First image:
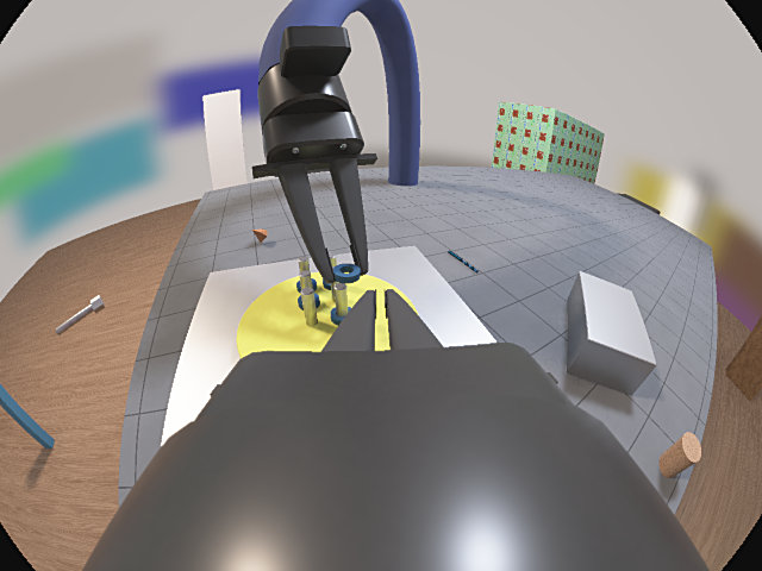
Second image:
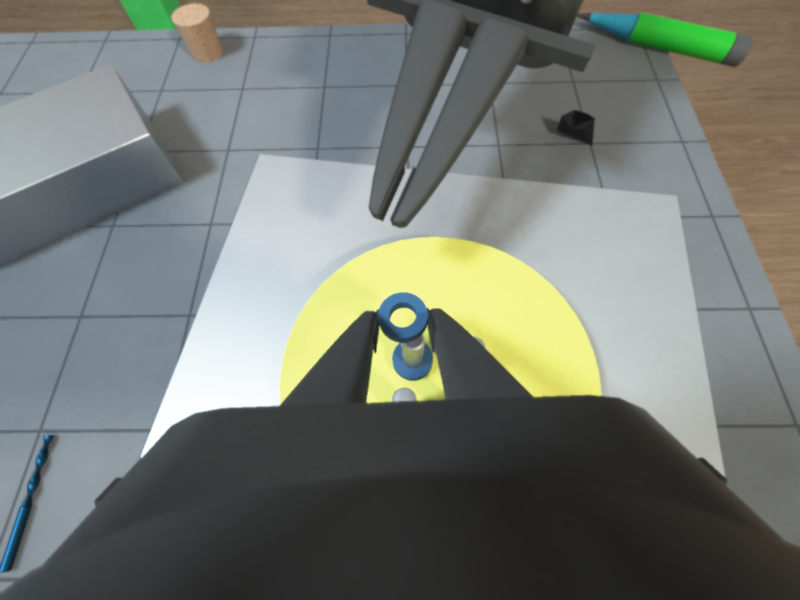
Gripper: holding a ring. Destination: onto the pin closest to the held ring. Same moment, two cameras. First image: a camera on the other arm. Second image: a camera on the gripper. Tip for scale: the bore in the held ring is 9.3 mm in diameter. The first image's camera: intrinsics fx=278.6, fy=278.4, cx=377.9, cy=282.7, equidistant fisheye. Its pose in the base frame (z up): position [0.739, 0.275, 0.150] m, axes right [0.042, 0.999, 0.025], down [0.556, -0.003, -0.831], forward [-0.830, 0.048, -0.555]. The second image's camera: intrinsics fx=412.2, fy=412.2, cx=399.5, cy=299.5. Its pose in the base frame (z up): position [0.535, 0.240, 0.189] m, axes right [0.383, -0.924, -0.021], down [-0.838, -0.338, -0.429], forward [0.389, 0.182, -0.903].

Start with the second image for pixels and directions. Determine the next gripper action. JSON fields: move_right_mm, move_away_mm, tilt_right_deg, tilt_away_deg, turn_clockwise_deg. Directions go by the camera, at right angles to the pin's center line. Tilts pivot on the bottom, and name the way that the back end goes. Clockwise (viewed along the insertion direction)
{"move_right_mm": 3.5, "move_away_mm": -3.9, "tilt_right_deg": 2, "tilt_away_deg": 0, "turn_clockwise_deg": 0}
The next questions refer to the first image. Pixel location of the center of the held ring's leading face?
(346, 276)
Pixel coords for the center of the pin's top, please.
(340, 285)
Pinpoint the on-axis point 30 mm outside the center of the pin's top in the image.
(338, 245)
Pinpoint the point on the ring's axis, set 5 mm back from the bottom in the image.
(346, 270)
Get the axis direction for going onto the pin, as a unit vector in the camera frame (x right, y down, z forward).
[-0.02, 0.83, 0.56]
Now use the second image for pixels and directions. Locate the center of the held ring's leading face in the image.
(403, 320)
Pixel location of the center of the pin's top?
(413, 338)
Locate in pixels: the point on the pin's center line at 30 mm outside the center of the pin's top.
(413, 304)
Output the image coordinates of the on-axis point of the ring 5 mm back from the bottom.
(402, 314)
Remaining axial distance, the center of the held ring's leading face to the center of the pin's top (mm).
8.5 mm
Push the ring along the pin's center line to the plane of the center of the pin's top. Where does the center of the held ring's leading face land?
(403, 328)
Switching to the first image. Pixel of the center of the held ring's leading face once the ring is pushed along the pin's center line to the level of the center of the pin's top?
(347, 287)
